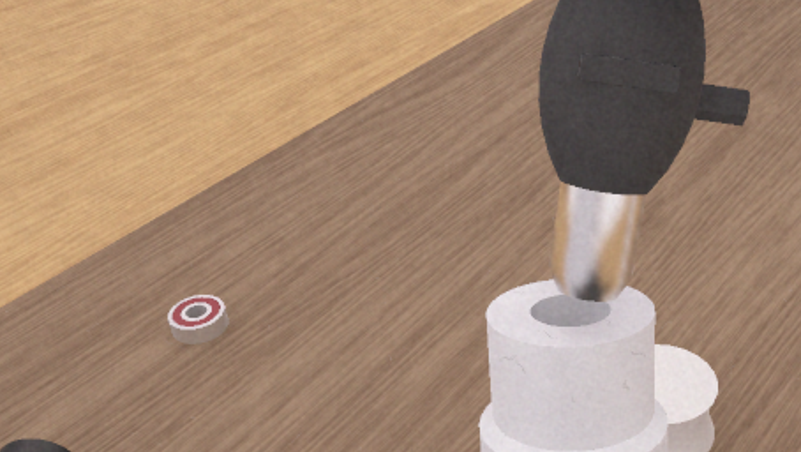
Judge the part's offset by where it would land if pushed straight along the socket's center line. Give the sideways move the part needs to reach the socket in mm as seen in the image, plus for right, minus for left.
-1.7 mm
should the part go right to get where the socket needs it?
no
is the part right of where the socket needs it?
yes
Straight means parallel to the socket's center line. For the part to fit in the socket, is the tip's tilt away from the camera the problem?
No
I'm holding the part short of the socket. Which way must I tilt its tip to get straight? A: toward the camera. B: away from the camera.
B
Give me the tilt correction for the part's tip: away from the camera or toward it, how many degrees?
Away from the camera, 7°
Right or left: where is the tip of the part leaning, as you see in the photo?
left
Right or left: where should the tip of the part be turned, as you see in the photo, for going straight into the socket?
right
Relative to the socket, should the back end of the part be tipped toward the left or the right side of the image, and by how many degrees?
Toward the left side, 10 degrees
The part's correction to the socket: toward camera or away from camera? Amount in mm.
Away from camera, 5.4 mm.
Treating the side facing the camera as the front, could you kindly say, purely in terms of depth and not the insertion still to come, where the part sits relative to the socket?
In front of it
